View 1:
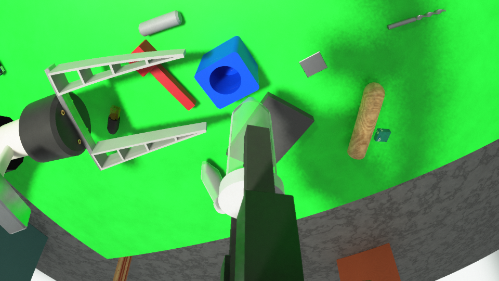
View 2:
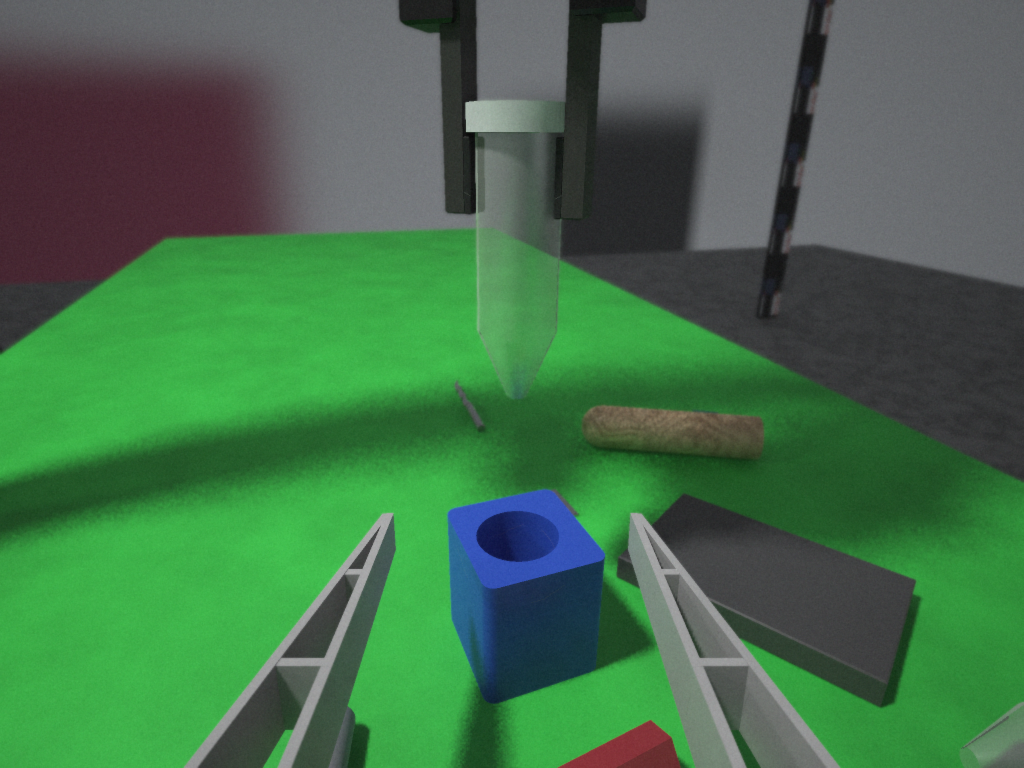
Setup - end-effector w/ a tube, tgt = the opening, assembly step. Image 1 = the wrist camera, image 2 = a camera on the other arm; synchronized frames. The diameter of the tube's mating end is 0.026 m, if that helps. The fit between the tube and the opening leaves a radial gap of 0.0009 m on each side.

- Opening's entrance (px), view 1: (225, 80)
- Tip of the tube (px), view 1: (251, 100)
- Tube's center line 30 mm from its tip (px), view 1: (251, 124)
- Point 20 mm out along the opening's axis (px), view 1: (223, 91)
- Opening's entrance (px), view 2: (517, 534)
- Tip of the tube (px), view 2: (516, 395)
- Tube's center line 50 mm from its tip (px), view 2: (518, 248)
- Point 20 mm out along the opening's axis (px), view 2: (518, 483)
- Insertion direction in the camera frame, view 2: [-0.01, 0.93, 0.38]
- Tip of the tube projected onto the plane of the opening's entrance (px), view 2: (515, 497)
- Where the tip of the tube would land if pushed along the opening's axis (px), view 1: (250, 76)

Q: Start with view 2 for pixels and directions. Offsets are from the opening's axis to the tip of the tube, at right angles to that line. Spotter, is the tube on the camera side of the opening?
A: No
